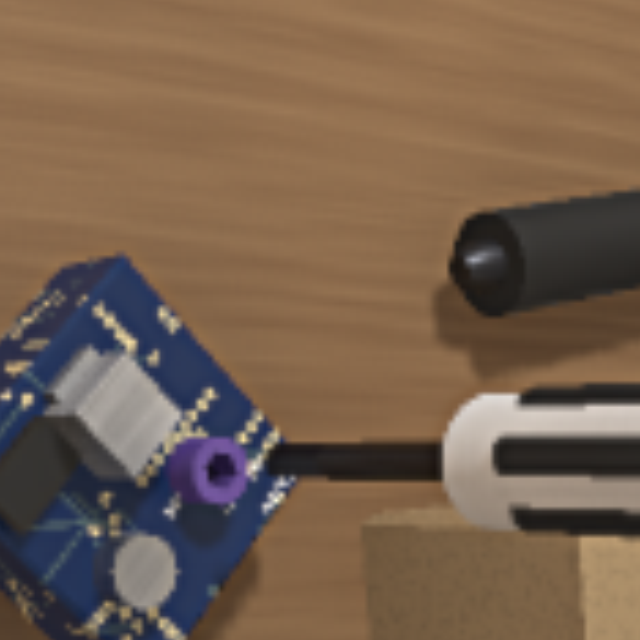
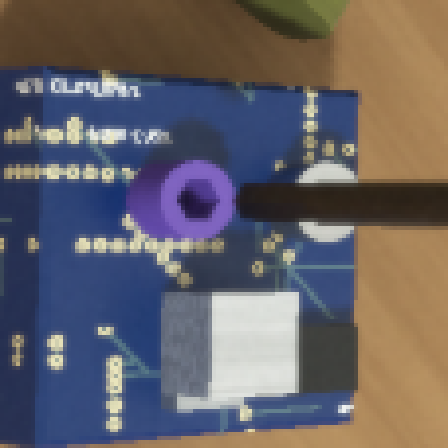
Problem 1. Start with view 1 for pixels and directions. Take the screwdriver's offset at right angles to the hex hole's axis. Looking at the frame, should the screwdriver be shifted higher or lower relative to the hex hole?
Lower
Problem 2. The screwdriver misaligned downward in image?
No
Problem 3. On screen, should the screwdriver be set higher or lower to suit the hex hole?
lower
